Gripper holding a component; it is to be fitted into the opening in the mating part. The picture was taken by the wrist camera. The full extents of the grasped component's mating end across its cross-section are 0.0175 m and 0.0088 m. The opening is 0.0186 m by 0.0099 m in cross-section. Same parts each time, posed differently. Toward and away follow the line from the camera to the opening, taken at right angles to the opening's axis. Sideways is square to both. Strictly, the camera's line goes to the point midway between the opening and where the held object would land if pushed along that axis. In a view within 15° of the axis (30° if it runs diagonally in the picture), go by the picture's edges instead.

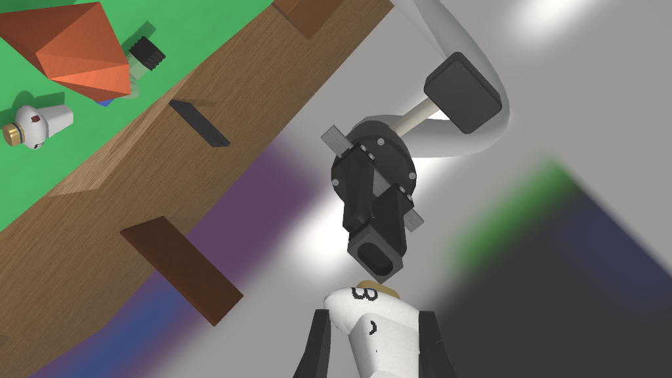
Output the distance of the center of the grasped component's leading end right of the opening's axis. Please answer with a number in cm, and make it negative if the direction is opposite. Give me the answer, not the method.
0.05
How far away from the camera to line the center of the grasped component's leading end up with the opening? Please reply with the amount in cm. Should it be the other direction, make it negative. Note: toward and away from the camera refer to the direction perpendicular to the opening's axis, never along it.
0.17
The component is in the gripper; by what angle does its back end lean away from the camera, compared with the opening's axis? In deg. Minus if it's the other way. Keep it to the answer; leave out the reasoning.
5.4
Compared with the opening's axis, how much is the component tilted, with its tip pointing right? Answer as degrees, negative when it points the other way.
-4.4
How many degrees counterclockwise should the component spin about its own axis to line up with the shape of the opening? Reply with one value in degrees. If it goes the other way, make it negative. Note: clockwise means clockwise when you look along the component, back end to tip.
-19.4

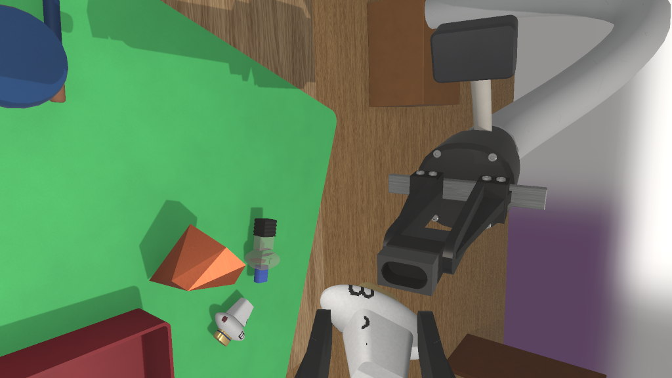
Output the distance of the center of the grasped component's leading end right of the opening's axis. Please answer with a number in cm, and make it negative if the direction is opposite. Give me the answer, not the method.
-0.34
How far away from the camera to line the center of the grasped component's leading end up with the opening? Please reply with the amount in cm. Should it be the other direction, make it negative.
-0.60
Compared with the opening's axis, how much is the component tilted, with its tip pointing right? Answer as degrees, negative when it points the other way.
-19.8
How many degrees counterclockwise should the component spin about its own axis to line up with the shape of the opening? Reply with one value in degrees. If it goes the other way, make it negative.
30.6

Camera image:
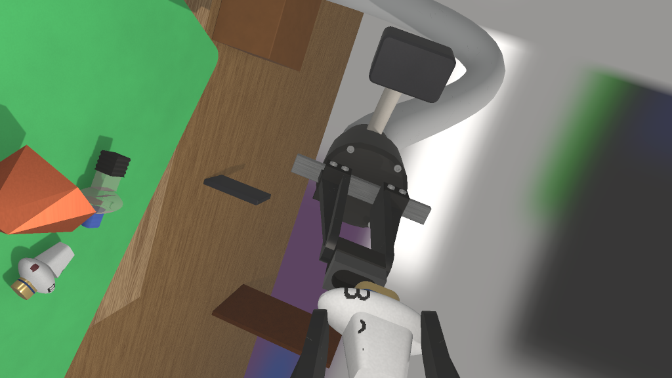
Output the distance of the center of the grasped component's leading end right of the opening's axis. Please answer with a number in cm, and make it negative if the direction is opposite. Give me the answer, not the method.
0.86
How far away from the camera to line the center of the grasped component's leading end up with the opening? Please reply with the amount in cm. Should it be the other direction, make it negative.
0.19
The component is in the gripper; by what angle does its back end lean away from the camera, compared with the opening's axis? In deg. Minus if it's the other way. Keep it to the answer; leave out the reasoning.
3.6
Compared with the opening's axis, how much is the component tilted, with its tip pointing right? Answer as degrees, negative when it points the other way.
0.2
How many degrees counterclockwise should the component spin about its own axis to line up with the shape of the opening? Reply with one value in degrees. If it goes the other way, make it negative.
0.8

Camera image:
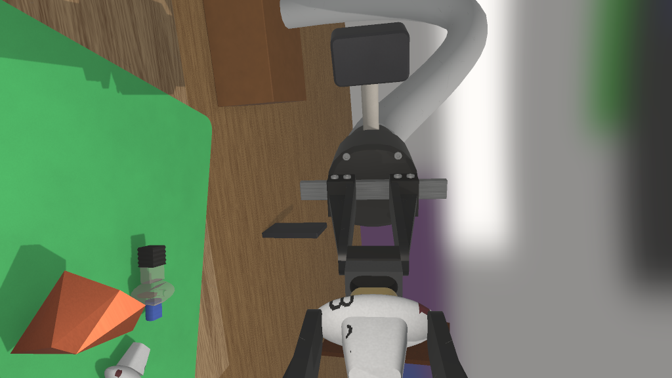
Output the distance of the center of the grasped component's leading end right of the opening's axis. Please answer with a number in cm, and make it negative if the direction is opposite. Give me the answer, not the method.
0.00
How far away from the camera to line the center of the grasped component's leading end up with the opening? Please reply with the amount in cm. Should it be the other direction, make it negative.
0.00
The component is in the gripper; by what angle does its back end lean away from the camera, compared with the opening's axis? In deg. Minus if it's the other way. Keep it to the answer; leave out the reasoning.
0.0
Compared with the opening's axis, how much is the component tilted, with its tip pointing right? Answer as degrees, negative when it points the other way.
0.0
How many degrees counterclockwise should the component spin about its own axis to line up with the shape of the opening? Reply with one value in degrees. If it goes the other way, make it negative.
0.0

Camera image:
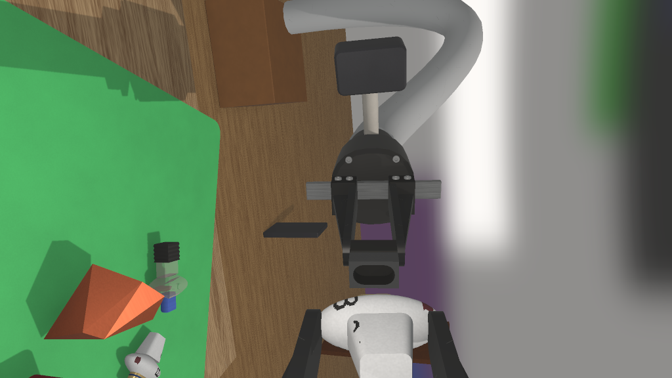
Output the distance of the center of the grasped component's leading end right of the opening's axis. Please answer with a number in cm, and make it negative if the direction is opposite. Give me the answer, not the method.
0.03
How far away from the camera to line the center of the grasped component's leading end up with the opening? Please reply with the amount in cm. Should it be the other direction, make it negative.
0.49
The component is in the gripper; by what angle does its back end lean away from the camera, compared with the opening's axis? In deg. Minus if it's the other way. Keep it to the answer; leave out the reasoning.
-9.5
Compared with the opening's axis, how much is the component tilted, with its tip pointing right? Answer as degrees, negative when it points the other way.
-3.7
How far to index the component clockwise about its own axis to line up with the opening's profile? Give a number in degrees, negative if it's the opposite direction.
0.0
